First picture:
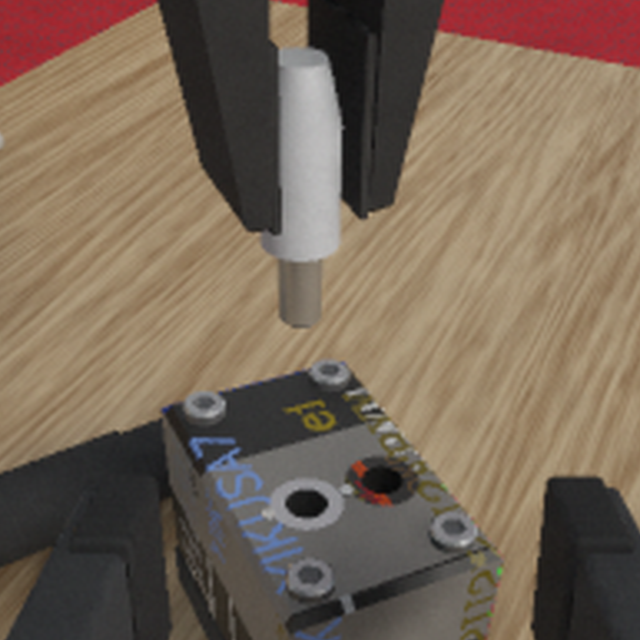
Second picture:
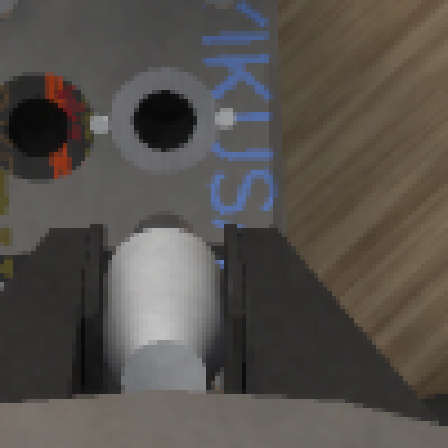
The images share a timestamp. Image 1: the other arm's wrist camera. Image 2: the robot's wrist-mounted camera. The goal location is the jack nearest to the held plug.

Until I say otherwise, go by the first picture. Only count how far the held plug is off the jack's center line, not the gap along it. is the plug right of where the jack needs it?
no
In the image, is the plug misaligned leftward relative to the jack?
Yes
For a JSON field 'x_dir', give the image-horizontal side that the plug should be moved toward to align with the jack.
right
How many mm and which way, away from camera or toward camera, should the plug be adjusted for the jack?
2.5 mm toward the camera.
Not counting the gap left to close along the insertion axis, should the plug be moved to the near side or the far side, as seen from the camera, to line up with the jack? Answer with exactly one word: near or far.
near
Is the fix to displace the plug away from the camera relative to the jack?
No
